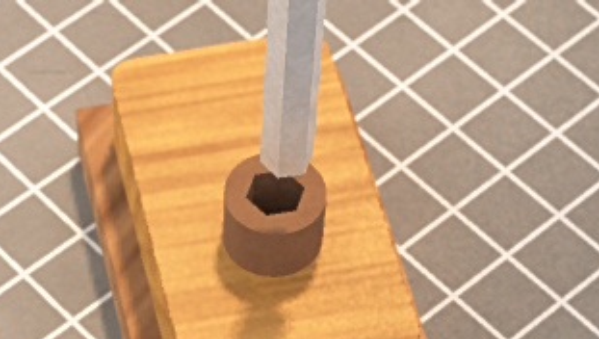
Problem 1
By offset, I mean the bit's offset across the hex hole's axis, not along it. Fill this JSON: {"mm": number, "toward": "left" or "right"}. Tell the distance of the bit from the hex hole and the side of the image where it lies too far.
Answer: {"mm": 1, "toward": "right"}
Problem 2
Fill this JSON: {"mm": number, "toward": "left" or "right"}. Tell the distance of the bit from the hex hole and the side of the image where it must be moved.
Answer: {"mm": 1, "toward": "left"}
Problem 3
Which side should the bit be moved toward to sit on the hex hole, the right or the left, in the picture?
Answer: left
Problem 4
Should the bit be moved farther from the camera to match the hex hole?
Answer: Yes
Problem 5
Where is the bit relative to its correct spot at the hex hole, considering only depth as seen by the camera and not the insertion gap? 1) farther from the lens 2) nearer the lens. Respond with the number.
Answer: 2
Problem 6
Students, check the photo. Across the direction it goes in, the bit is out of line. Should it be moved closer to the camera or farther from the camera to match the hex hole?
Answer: Farther
